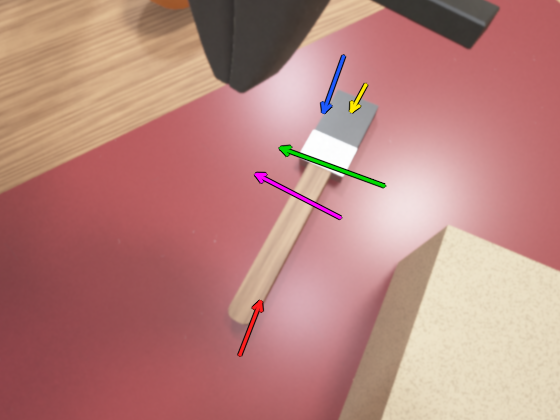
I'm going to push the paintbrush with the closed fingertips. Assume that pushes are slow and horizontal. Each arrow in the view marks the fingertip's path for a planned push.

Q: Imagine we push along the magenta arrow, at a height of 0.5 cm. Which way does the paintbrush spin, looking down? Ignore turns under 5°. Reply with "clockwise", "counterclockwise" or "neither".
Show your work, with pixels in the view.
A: The push goes from (340, 217) to (256, 174).
In the view, it goes mostly left.
The center of mass is at (314, 181).
The push's line passes below the center of mass.
Pushing left, below the center of mass, turns it clockwise.
Answer: clockwise
